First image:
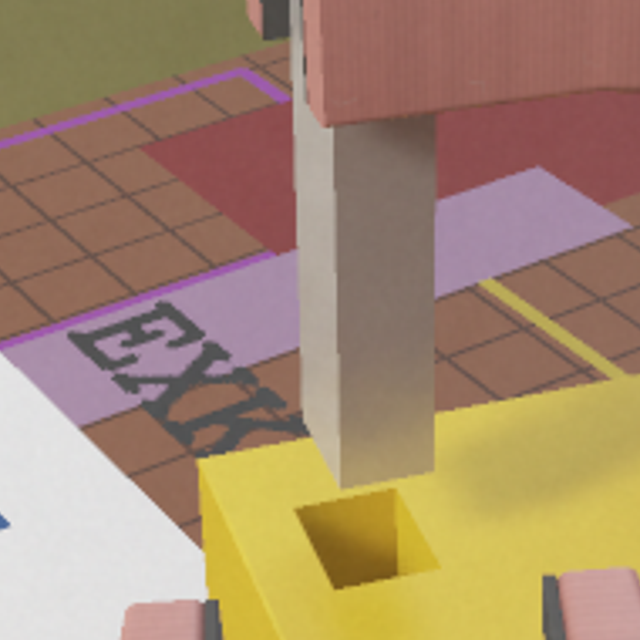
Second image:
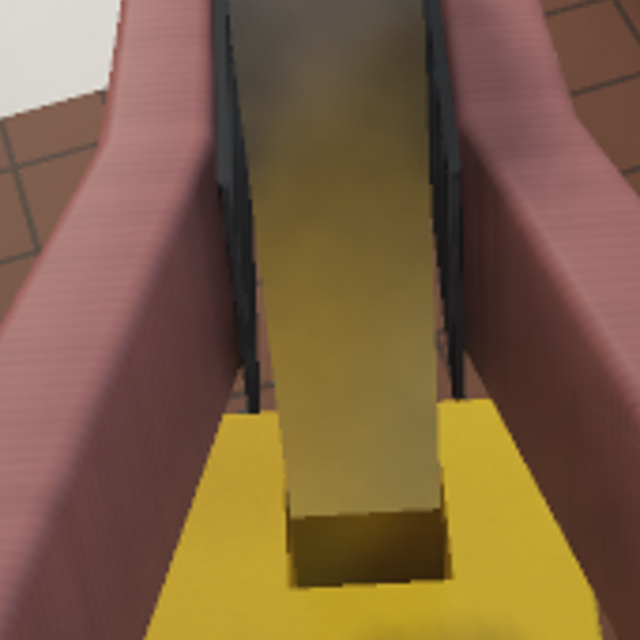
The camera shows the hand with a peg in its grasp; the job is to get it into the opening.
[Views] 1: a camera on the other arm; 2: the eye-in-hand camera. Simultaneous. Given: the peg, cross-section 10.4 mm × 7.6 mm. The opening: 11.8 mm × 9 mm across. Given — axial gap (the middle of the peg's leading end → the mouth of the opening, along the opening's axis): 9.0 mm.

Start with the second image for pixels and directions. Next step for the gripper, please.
It's lined up and straight, so guide it straight in.
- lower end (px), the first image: [367, 445]
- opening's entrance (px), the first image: [365, 537]
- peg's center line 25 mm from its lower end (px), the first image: [363, 163]
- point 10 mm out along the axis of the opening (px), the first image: [363, 435]
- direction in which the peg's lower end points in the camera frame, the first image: [0.04, 0.82, 0.57]
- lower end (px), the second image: [361, 463]
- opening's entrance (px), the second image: [366, 526]
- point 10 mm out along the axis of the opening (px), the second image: [360, 452]
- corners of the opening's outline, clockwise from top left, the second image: [283, 475], [441, 466], [453, 580], [288, 589]
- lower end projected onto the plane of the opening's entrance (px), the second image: [366, 530]
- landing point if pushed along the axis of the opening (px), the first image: [369, 537]
